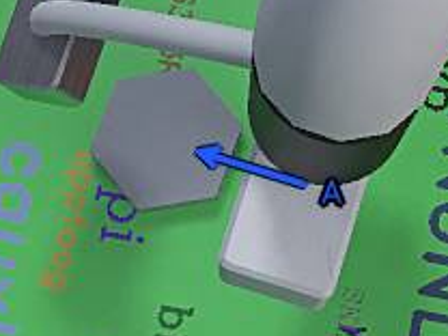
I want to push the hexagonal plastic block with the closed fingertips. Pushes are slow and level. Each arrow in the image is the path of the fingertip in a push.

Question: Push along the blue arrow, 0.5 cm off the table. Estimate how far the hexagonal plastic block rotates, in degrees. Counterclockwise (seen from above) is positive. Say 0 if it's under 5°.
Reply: 0
